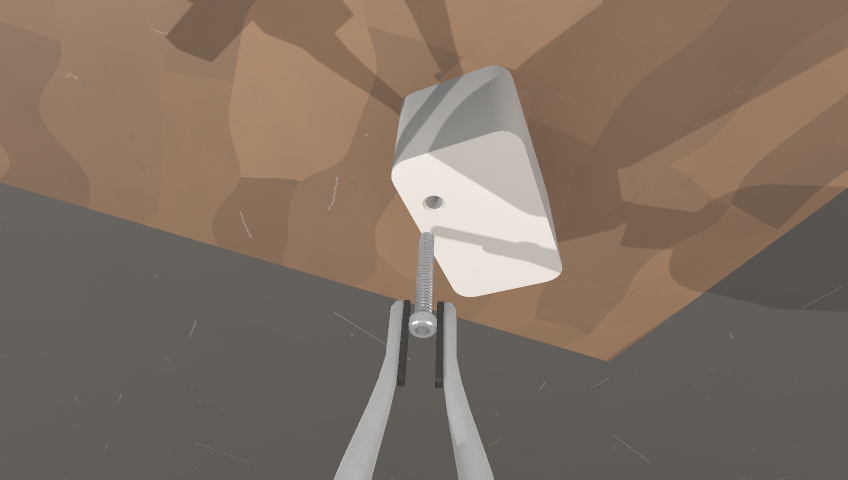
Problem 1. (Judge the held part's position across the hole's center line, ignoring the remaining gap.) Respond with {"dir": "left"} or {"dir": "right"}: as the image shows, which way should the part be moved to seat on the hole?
{"dir": "right"}
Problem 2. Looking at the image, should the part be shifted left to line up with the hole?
No
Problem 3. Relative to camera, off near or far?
Far
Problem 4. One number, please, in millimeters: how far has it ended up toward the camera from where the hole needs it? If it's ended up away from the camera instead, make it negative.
-11 mm
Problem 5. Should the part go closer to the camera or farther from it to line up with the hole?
Closer
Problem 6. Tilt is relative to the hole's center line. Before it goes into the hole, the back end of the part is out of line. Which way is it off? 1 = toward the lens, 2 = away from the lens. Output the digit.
1
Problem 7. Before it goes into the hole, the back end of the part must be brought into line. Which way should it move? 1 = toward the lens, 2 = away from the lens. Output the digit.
2
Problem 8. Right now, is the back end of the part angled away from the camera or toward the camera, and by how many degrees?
Toward the camera, 2 degrees
